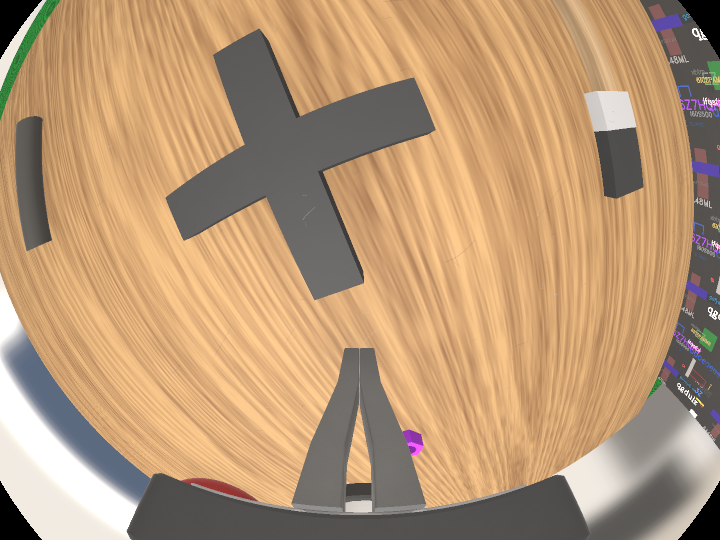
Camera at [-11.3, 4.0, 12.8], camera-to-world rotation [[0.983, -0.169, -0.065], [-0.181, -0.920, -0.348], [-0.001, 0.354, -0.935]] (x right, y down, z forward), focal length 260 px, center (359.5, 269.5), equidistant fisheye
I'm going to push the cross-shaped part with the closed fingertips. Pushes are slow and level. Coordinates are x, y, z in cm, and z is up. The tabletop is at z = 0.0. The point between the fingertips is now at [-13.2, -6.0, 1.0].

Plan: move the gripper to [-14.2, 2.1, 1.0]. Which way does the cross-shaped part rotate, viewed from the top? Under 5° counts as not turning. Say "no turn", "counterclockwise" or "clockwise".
no turn

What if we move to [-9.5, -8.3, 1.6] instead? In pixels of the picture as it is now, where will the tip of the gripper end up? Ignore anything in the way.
[424, 383]

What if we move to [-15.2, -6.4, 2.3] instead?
[326, 384]

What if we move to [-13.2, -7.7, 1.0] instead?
[364, 380]
